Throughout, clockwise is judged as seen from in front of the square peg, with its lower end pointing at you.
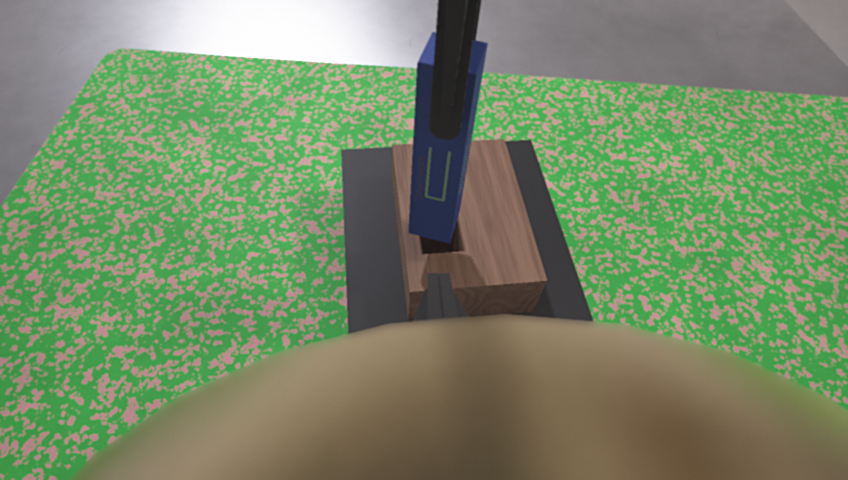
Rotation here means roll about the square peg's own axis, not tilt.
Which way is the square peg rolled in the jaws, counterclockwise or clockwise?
counterclockwise
